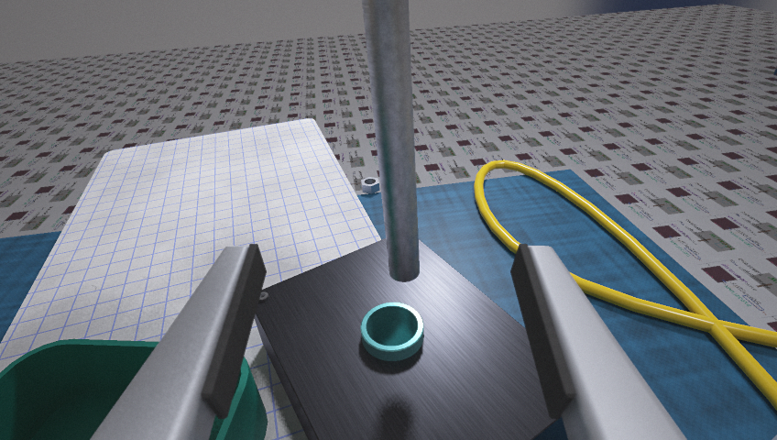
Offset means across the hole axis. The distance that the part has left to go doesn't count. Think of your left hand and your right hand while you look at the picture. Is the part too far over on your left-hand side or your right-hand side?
It's too far over on the right-hand side.

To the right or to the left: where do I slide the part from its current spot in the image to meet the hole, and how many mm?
To the left, 5.3 mm

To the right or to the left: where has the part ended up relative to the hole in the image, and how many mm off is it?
To the right, 5.3 mm

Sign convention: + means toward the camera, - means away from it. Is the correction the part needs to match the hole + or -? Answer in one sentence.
The correction is +.

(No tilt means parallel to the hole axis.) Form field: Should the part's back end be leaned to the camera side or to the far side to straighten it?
The back end should be leaned 2° to the far side.

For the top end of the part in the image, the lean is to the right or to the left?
left
